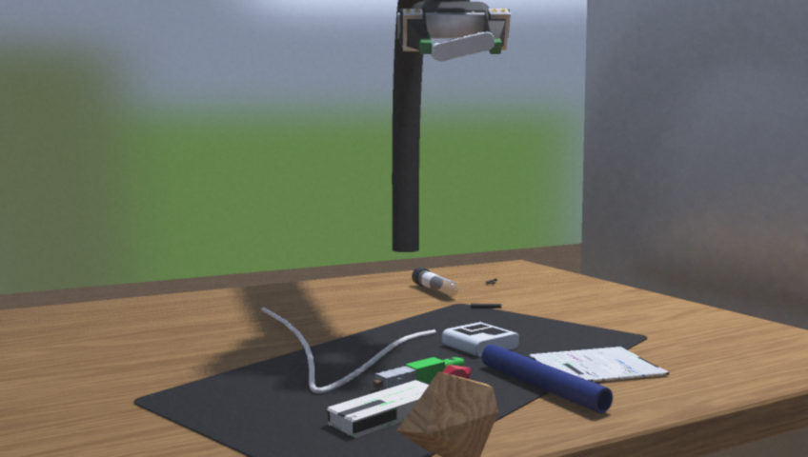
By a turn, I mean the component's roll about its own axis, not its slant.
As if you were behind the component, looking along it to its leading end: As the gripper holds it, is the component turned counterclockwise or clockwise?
Clockwise
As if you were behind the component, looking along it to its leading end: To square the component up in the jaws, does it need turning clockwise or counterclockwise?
Counterclockwise
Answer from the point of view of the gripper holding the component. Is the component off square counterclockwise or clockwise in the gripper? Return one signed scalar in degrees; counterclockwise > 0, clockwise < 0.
-13
